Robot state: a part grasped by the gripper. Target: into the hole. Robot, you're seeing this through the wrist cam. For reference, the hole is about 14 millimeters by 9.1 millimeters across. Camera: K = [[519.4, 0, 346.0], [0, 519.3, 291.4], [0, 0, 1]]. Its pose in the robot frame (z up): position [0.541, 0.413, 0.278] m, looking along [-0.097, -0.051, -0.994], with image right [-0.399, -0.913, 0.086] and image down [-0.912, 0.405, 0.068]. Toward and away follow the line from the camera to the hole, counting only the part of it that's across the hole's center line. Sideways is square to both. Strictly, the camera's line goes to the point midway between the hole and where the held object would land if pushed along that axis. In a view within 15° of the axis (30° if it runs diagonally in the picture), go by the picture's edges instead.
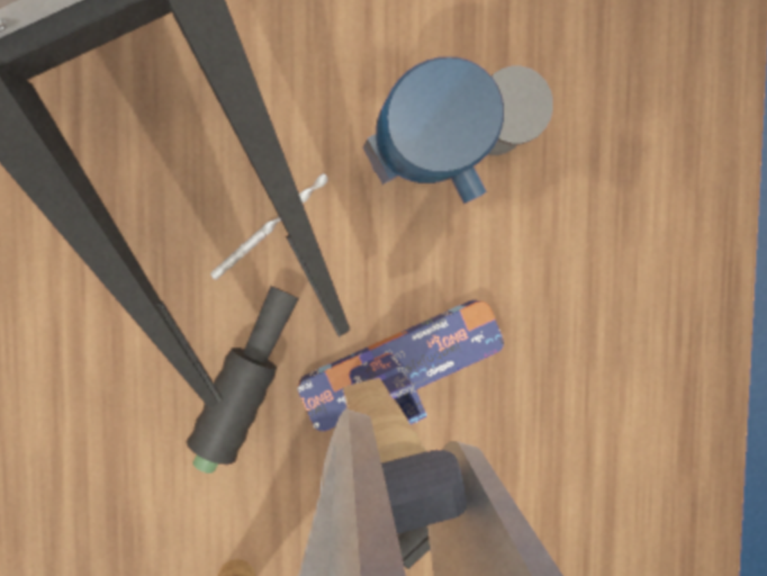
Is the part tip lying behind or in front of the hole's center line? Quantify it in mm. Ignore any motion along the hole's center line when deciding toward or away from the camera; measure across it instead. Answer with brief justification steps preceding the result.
Tip at [363, 392], hole at [397, 411]
Gap along the axis ≈ 9.2 mm
Pushed straight in, it lands at [360, 385]
Its miss has a component of 39.9 px toward the viewer
Scale that way ≈ 2.83 px/mm
Offset = 39.9 / 2.83 = 14.1 mm
Answer: 14.1 mm in front
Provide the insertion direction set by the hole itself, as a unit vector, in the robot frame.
[0.00, 0.00, -1.00]
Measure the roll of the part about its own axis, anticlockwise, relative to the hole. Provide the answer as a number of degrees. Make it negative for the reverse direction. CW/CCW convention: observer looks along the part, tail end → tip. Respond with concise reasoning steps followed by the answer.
Across its tip, its midline runs from [345, 397] to [380, 388]
Matched to the hole, that would run from [346, 400] to [379, 385]
So it's rolled about 10° clockwise
Answer: -10
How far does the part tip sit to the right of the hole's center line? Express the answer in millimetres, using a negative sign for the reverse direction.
-7.1
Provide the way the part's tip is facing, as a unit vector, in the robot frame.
[0.00, 0.00, -1.00]
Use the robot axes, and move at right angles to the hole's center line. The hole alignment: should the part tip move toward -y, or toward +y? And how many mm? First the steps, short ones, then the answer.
Move to the right ≈ 7.1 mm, along [0.08, -1.00, 0.00]
Move away from the viewer ≈ 14.1 mm, along [-1.00, -0.08, 0.00]
y: 7.1 × -1.0 + 14.1 × -0.08 = -8.2 mm
Answer: 8.2 mm -y
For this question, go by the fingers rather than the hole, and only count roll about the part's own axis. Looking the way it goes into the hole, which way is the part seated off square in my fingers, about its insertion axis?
Counterclockwise
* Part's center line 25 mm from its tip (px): [373, 416]
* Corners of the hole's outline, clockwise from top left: [373, 407], [410, 390], [420, 414], [383, 431]
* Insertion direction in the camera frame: [-0.09, -0.07, 0.99]
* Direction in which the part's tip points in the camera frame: [-0.09, -0.07, 0.99]
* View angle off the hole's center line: 20°
